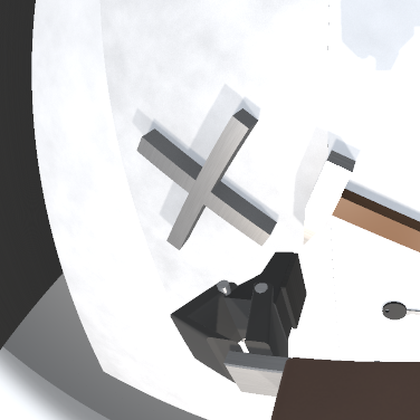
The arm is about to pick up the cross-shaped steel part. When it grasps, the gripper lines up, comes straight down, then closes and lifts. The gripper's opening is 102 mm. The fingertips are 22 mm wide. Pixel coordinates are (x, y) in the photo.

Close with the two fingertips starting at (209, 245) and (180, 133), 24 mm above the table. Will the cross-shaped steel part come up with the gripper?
No.
